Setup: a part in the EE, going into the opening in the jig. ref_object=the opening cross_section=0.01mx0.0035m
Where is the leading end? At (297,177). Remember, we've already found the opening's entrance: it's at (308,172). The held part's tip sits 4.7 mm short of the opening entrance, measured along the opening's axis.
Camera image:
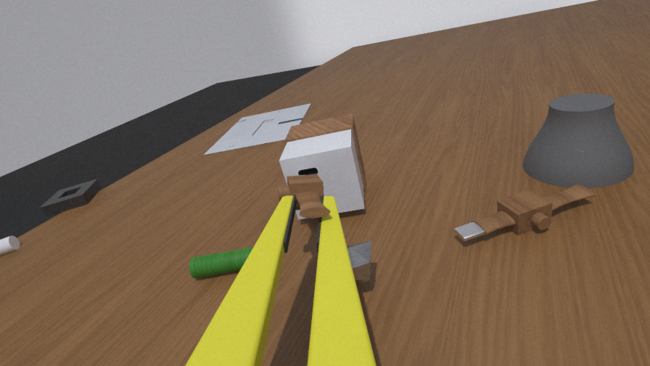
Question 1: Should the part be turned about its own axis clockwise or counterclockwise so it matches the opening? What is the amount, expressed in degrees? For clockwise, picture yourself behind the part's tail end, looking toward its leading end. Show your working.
Across its leading end, its midline runs from (290,177) to (305,176)
Matched to the opening, that would run from (290,179) to (305,175)
So it's rolled about 12° clockwise
=> counterclockwise, 12°
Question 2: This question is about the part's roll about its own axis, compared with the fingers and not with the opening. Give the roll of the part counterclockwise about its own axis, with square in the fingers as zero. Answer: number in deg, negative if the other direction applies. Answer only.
2
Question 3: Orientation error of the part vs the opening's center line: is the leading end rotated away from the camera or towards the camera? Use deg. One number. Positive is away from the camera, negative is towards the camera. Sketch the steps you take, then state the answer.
Leading end at (297,177)
50 mm back along its center line: (309,201)
If it were straight, that would be at (281,232)
The difference has a component of 33.1 px towards the camera
At about 2.06 px/mm, that's 33.1 / 2.06 = 16.1 mm
Its tail end leans asin(16.1 / 50) = 19° that way, so its leading end points away from the camera
=> 19
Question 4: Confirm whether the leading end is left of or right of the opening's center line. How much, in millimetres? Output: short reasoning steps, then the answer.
Leading end at (297,177), opening at (308,172)
Gap along the axis ≈ 4.7 mm
Pushed straight in, it lands at (299,173)
Its miss has a component of 8.5 px left
Scale that way ≈ 1.84 px/mm
Offset = 8.5 / 1.84 = 4.6 mm
=> left, 4.6 mm
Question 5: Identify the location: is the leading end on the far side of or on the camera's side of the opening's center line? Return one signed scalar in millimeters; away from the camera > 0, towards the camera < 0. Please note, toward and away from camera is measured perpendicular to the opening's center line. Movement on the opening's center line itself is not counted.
1.9
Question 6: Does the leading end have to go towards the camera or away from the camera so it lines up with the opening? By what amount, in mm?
towards, 1.9 mm
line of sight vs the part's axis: 12°
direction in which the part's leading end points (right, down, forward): [-0.17, -0.21, 0.96]
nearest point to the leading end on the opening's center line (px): (307,176)
